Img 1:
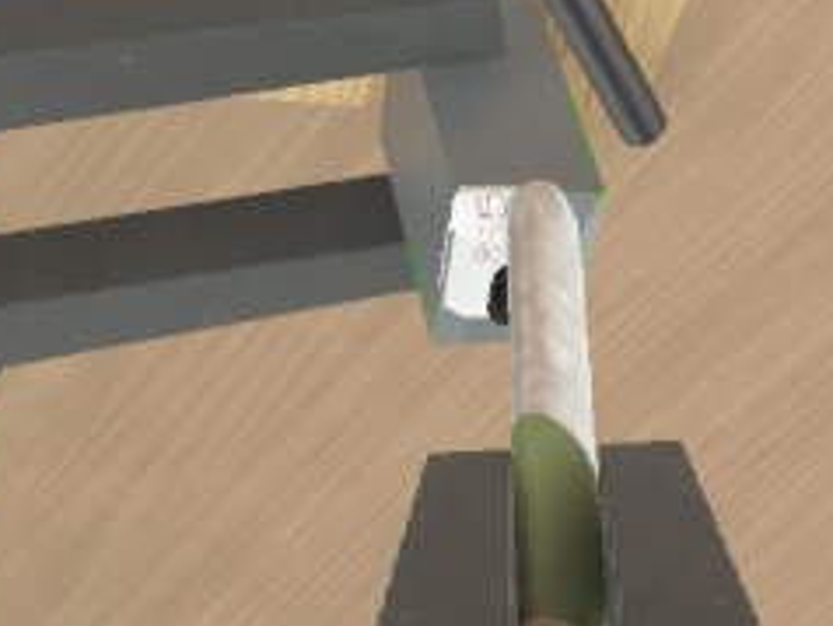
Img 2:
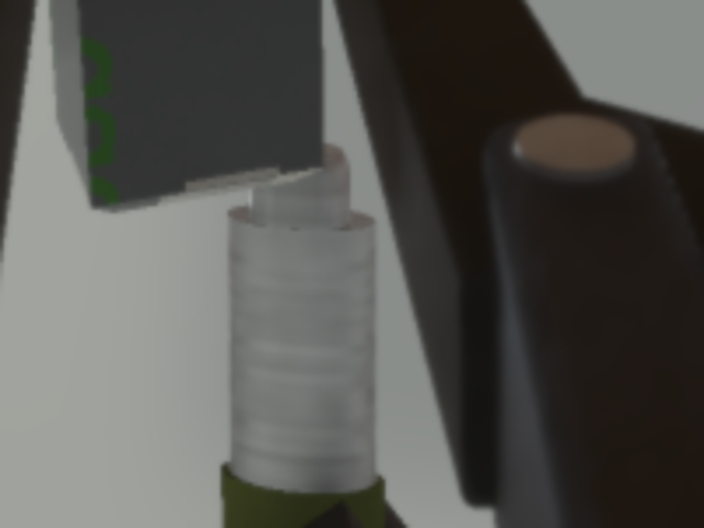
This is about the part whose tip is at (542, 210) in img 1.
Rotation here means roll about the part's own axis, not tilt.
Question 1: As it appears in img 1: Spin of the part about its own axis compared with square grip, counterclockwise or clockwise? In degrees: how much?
Counterclockwise, 16 degrees
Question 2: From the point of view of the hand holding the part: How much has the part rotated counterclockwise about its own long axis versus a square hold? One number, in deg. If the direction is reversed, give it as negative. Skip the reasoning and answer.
16
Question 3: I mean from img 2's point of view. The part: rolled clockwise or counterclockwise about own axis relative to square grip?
Clockwise
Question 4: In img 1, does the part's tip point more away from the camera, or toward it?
Away
